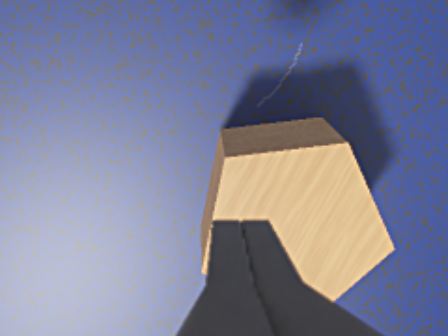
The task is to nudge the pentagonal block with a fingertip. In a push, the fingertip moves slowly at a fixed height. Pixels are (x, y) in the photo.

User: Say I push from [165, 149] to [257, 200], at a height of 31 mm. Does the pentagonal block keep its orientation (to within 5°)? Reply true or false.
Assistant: true

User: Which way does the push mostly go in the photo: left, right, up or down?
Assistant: right
